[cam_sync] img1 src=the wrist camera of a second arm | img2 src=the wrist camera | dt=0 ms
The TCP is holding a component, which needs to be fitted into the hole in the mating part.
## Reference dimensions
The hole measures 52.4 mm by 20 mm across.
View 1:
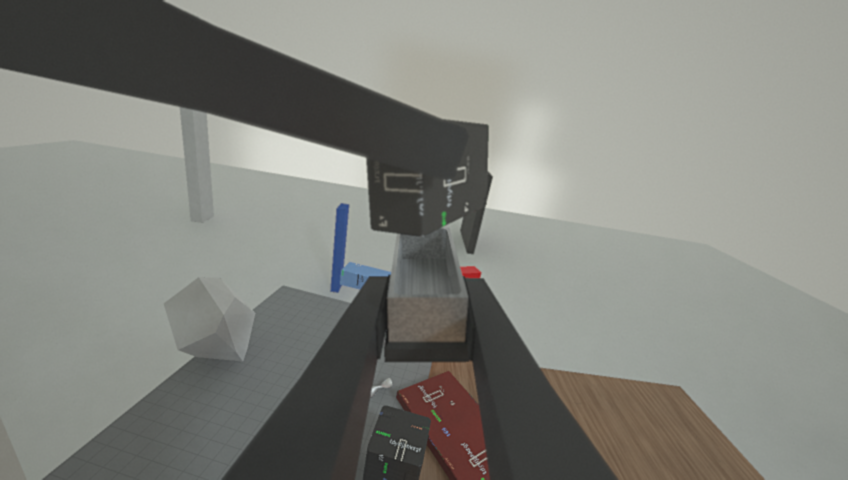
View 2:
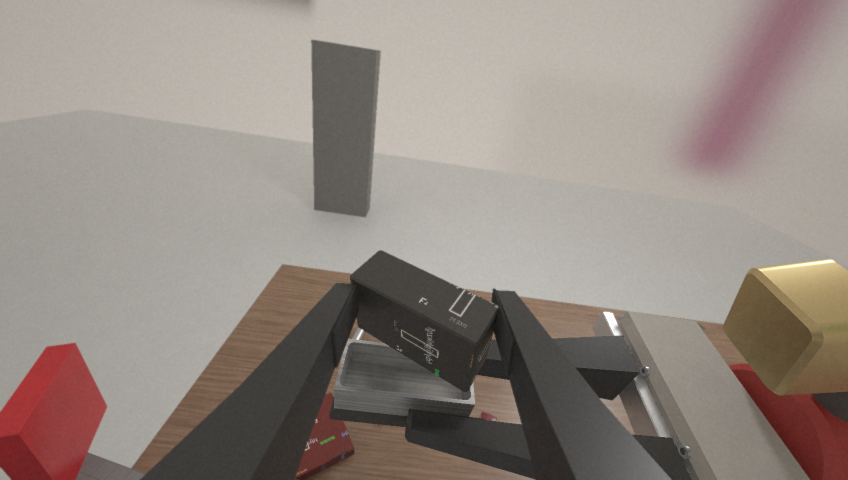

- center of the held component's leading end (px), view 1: [437, 216]
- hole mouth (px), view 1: [425, 254]
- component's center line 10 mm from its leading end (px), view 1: [436, 186]
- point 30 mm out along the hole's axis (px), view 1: [426, 171]
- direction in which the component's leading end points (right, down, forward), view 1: [0.02, 0.96, 0.27]
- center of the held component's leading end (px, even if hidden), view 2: [420, 341]
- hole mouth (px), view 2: [407, 369]
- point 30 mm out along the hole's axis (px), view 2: [418, 324]
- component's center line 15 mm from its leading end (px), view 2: [420, 317]
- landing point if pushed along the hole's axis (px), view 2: [414, 362]
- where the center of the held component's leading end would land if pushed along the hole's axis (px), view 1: [435, 258]

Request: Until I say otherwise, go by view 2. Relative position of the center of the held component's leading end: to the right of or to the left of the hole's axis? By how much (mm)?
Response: 2.1 mm right

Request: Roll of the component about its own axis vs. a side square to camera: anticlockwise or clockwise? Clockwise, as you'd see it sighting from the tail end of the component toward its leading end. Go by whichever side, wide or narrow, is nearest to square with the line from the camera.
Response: clockwise

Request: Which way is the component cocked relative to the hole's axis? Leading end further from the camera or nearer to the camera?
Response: further

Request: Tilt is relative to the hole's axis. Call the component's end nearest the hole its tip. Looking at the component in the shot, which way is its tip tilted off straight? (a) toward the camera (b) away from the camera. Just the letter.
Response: b

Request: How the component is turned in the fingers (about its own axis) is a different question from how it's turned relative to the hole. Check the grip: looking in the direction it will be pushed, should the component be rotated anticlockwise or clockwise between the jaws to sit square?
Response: It should be rotated anticlockwise between the jaws.

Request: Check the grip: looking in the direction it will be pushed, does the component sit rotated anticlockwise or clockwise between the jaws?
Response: It sits rotated clockwise between the jaws.

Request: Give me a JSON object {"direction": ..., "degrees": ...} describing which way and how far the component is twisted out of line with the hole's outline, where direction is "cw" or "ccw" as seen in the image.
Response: {"direction": "cw", "degrees": 31}

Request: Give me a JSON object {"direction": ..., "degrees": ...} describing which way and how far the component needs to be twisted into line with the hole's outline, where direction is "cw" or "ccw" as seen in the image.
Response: {"direction": "ccw", "degrees": 31}

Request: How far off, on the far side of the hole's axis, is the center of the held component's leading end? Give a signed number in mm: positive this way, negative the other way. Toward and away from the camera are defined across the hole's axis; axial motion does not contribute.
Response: 3.9

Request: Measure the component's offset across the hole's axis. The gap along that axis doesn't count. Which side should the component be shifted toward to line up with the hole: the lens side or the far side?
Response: the lens side

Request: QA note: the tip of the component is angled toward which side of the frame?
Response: Right

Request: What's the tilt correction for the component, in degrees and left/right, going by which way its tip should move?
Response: 7° left

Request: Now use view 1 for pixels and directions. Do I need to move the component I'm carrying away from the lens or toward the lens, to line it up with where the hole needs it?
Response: I need to move it away from the lens.

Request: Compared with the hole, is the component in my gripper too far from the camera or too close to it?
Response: It's too close to the camera.

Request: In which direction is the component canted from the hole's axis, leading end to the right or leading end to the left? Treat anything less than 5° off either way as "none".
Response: none

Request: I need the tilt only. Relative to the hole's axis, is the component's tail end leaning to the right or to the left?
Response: left
